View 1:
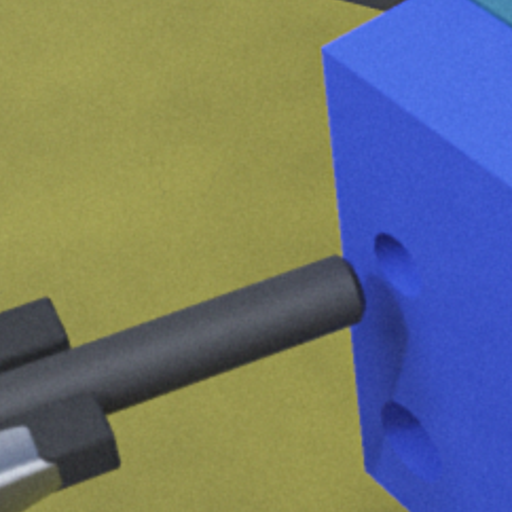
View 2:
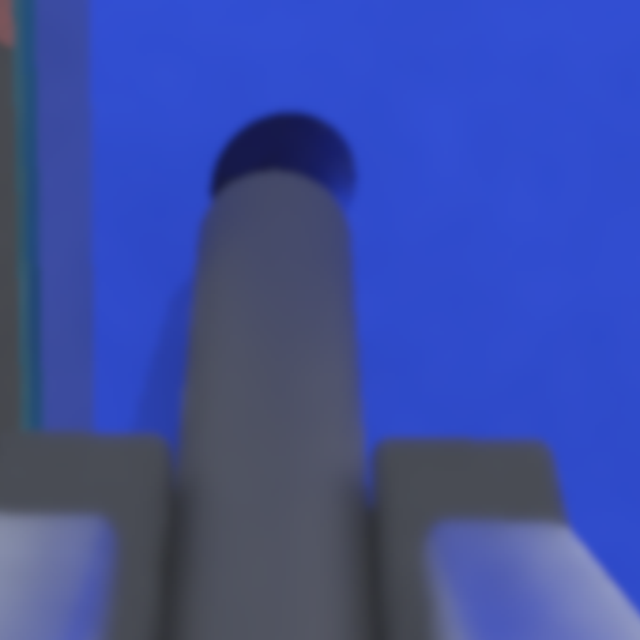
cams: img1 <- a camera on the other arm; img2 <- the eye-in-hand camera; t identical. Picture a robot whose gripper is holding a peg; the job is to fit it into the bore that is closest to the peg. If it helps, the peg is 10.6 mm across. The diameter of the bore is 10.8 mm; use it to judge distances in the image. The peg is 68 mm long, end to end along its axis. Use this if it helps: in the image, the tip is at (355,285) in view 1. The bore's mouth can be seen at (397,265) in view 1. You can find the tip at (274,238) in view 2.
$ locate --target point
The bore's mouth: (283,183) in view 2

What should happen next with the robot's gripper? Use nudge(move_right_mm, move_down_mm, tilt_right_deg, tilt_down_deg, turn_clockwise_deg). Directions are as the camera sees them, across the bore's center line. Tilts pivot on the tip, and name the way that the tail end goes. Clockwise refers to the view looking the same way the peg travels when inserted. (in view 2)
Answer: nudge(2.3, -1.6, 15, 0, 0)
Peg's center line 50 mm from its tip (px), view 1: (26,404)
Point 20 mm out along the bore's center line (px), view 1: (288,332)
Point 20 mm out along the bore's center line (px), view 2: (365,284)
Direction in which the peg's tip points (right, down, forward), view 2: [0.02, -0.33, 0.94]
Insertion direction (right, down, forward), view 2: [-0.25, -0.32, 0.91]
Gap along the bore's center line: 6.3 mm
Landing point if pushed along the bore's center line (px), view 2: (251,208)
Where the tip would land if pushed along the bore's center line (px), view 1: (388,265)
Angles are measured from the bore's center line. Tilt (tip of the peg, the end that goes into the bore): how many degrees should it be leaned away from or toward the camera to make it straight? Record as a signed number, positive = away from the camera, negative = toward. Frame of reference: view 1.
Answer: 10°
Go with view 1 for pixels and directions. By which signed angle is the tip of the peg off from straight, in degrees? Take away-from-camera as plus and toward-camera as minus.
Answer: -10°
